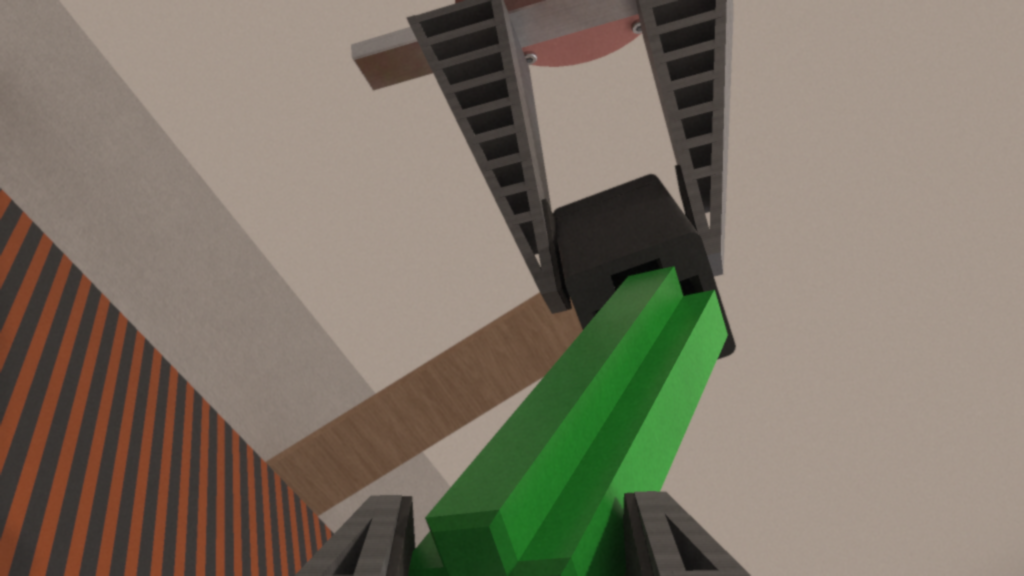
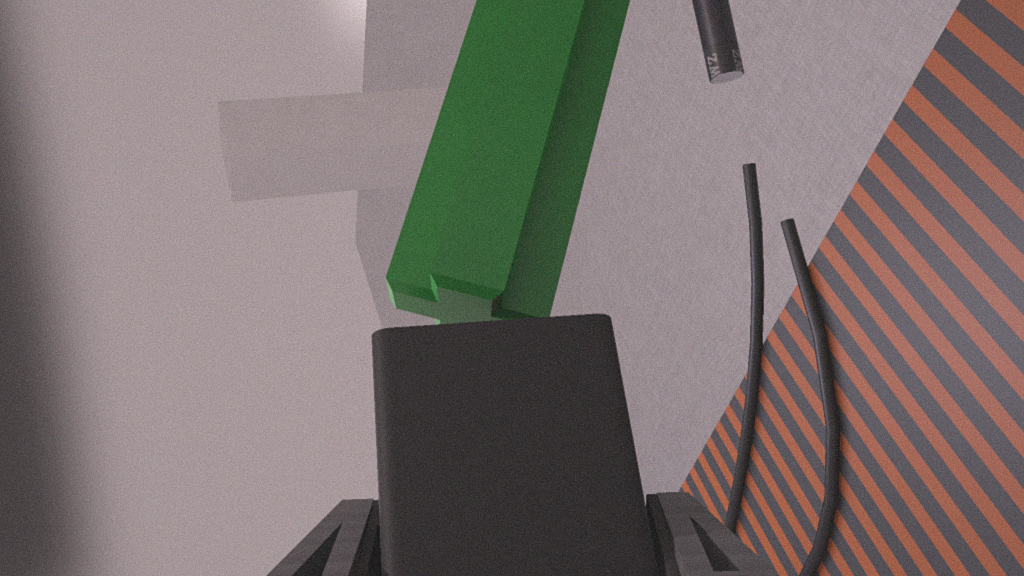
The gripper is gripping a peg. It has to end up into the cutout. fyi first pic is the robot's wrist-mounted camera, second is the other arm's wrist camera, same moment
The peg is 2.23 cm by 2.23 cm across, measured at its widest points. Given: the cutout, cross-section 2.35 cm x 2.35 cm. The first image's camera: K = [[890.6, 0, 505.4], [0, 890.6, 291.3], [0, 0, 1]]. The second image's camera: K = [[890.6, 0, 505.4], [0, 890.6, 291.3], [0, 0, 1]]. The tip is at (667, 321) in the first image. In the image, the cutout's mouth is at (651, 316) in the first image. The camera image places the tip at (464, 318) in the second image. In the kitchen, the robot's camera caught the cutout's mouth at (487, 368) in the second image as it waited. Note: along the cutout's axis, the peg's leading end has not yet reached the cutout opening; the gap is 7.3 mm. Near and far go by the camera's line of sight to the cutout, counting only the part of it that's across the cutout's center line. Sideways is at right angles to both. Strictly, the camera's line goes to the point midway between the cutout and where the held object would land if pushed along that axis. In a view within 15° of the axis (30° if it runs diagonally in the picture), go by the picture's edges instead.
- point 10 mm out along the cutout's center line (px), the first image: (659, 334)
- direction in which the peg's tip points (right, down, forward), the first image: [0.37, -0.31, 0.87]
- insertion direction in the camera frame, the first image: [0.00, -0.35, 0.94]
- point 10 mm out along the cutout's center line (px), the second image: (480, 302)
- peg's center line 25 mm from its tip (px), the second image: (510, 161)
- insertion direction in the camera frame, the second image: [0.11, 0.88, -0.46]
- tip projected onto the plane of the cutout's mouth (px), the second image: (469, 367)
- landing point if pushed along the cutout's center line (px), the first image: (661, 308)

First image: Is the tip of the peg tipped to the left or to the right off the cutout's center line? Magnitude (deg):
19 degrees right

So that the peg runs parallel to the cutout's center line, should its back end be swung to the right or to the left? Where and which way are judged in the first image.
right

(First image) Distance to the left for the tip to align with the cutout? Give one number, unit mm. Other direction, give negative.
2.6

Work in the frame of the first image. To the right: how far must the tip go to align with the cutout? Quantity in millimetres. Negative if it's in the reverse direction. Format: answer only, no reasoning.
-2.6

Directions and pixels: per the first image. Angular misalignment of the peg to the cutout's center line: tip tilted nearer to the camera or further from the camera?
further

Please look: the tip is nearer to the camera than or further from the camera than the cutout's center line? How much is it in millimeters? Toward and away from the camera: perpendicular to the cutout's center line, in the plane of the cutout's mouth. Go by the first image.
0.8 mm nearer

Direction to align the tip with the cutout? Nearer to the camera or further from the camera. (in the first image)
further
